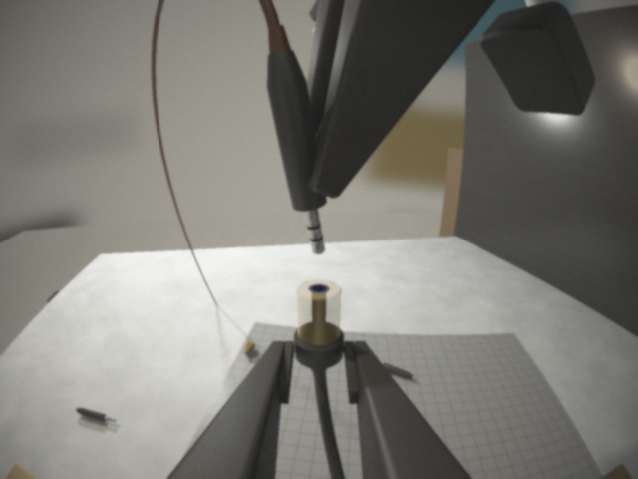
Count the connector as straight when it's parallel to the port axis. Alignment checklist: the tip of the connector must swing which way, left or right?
left

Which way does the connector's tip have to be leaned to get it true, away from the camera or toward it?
Toward

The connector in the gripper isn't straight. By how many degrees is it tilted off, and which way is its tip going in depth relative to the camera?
12°, tip away from the camera

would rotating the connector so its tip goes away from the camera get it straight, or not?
no
